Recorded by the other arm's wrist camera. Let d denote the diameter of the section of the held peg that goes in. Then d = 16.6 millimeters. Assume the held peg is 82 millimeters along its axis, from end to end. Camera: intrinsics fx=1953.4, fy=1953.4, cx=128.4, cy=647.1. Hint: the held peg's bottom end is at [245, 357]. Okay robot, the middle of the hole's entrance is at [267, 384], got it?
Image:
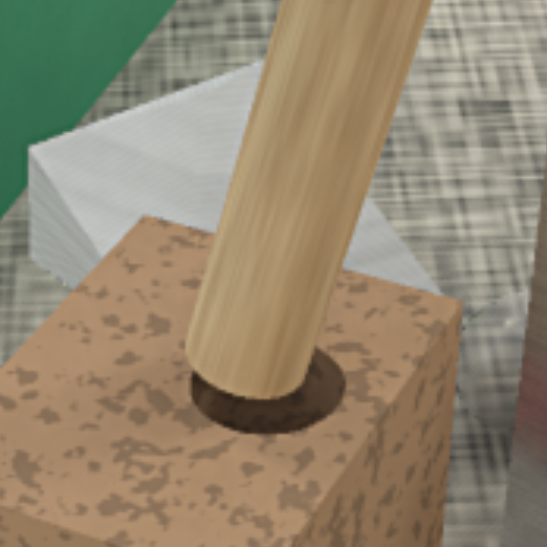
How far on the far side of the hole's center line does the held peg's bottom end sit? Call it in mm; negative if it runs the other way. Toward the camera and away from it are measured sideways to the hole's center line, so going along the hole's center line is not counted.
0.8
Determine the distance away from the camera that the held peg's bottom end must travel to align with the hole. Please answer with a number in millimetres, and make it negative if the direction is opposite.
-0.8
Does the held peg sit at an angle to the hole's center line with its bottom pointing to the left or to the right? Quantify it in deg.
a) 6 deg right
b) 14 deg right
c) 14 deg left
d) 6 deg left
c
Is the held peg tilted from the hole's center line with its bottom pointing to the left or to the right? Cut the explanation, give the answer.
Left
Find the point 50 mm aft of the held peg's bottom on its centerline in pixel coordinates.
[350, 21]
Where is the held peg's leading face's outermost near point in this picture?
[245, 397]
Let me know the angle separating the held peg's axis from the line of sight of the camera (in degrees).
54 deg
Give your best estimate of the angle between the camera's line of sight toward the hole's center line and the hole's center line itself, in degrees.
51 deg
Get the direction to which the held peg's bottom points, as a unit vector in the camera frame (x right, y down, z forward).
[-0.20, 0.67, 0.71]
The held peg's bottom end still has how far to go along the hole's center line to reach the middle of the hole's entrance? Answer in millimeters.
3.9 mm
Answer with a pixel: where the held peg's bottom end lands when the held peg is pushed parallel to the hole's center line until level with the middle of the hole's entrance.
[245, 381]
